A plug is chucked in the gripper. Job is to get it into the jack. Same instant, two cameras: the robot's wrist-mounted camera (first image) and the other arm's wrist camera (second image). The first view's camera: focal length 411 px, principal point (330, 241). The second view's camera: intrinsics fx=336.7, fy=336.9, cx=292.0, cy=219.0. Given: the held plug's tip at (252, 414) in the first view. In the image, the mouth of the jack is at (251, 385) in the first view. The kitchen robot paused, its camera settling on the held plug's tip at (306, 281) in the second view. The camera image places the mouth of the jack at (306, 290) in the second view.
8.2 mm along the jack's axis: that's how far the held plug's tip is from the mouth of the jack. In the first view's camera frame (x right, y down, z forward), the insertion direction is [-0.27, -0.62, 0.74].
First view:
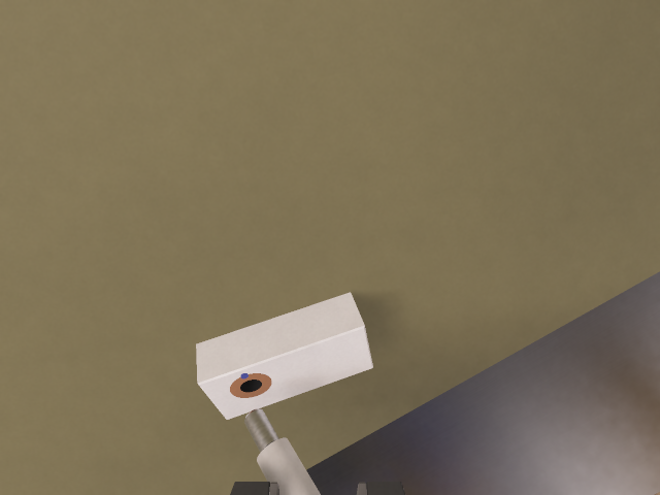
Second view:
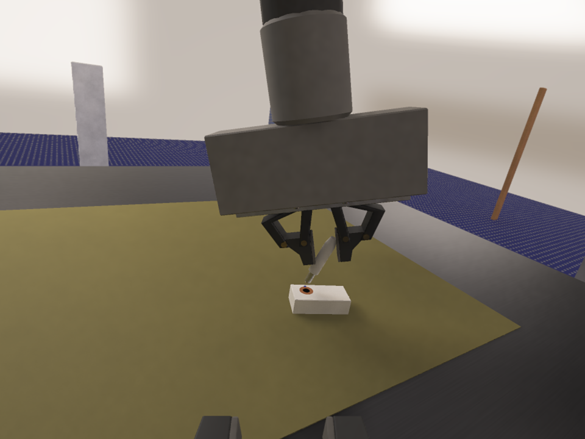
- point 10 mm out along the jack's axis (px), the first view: (255, 419)
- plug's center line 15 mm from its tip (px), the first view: (280, 464)
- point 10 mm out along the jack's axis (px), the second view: (308, 280)
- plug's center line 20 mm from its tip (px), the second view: (318, 262)
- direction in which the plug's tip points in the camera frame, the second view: [-0.45, 0.82, 0.36]
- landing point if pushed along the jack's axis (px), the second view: (305, 290)
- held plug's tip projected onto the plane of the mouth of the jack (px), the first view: (248, 386)
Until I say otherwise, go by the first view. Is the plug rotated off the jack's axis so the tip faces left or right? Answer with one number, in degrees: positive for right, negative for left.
-19.3
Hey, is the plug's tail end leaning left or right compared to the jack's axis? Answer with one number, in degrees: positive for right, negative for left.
+19.3
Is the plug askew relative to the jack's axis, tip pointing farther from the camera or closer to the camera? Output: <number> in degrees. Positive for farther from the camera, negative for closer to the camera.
-1.2
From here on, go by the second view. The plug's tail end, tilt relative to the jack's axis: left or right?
right
